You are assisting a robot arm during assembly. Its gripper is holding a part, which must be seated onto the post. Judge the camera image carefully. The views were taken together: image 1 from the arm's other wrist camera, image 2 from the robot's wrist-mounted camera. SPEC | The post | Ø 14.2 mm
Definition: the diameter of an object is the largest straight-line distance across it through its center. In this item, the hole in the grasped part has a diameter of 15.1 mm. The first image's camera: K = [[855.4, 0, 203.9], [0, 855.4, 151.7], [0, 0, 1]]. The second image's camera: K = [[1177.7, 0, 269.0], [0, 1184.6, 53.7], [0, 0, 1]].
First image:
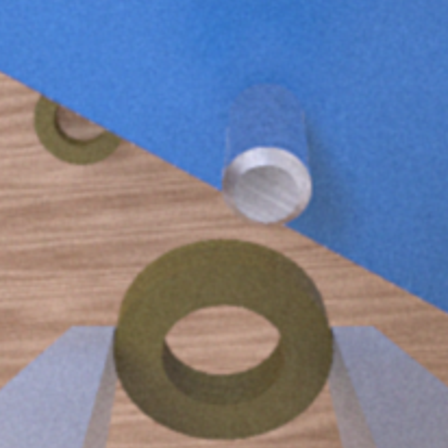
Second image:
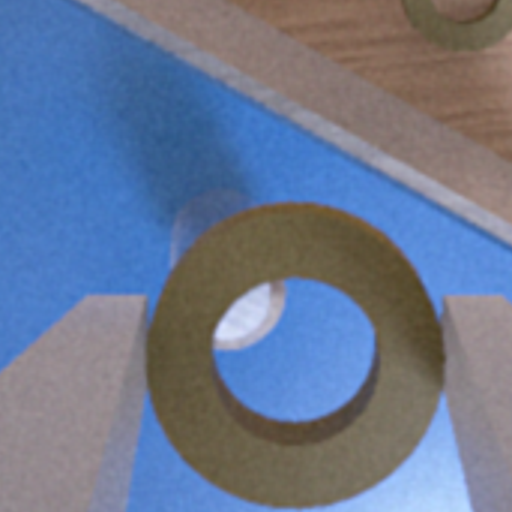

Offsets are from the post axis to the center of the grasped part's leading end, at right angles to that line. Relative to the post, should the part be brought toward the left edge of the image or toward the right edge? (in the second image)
It should be brought toward the left edge.
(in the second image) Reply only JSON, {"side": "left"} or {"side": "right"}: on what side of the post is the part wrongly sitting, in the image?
{"side": "right"}
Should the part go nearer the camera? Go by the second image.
No
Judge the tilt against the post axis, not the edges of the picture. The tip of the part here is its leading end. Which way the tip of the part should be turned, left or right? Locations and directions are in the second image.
It should be turned to the left.
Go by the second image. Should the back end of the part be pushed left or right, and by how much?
Right, 4°
